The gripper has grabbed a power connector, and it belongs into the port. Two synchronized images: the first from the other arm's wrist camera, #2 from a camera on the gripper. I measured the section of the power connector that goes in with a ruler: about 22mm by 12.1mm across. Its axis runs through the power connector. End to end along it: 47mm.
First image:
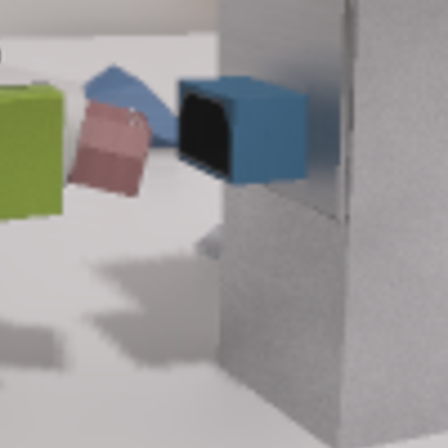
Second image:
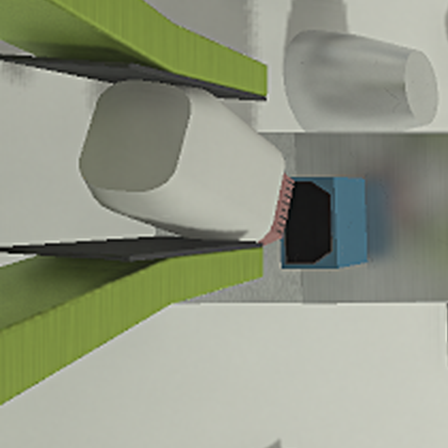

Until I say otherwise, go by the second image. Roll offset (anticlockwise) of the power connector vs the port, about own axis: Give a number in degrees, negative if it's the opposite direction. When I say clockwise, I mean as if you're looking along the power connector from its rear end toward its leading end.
-4.1
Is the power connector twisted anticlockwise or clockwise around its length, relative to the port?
clockwise
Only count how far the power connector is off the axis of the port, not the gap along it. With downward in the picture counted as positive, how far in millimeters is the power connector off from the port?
-4.7 mm
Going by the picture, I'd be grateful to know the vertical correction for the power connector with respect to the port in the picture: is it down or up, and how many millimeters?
Down, 4.7 mm
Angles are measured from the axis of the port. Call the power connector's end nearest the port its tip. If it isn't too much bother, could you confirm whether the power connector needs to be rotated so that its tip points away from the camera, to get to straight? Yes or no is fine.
No
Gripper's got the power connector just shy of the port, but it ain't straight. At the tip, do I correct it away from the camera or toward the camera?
Toward
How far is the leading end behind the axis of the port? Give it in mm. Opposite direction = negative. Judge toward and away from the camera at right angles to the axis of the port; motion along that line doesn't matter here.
4.1
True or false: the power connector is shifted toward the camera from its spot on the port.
False
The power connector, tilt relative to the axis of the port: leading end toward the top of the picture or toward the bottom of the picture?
down
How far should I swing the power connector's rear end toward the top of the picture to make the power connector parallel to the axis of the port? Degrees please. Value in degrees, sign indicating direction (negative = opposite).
-15.8
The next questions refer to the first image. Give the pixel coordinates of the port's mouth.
(203, 130)
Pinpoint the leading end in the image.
(140, 152)
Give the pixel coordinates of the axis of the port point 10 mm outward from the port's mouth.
(154, 134)
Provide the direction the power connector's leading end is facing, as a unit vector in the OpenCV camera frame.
[0.97, 0.23, 0.11]
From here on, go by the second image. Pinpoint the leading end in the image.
(262, 206)
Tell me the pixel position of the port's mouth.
(307, 222)
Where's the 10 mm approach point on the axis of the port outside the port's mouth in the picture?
(281, 224)
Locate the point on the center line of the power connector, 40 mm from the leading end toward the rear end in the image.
(162, 149)
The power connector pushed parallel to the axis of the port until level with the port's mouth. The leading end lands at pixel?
(291, 206)
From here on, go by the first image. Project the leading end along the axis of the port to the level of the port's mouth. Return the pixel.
(193, 148)
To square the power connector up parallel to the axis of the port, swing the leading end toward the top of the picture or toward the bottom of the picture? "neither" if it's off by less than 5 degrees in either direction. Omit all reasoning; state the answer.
up
